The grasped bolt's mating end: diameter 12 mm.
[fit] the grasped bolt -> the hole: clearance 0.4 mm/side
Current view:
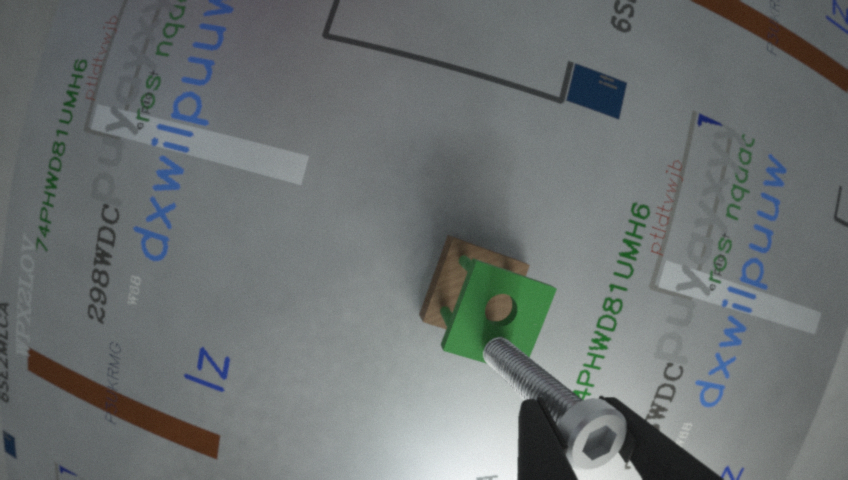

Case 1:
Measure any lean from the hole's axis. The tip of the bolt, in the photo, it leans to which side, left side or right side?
left
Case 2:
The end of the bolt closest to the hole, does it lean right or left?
It leans left.
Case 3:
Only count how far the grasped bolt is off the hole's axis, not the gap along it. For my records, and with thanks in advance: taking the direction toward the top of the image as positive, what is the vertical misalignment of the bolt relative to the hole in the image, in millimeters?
-15.5 mm
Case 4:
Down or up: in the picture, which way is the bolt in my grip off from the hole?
down
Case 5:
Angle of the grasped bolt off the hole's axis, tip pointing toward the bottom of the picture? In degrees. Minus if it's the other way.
-1.0
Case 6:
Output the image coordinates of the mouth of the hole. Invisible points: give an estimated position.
[501, 310]
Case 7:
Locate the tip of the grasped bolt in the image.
[497, 351]
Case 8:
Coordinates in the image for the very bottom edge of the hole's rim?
[500, 326]
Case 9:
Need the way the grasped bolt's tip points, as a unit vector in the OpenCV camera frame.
[-0.23, -0.13, 0.96]
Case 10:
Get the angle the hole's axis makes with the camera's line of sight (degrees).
20.9°
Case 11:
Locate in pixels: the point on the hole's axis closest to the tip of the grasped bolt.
[502, 311]
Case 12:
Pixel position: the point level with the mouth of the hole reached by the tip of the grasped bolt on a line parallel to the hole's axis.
[496, 349]
